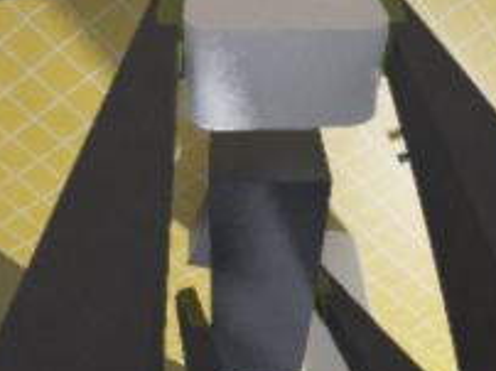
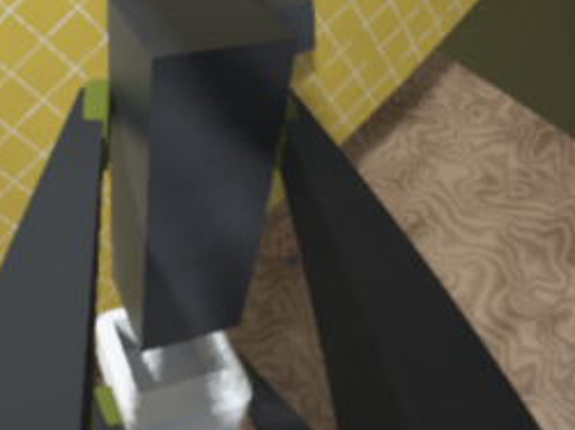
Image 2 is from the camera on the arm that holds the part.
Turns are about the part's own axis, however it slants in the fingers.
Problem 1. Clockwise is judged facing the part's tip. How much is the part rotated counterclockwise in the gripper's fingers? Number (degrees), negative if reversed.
-17
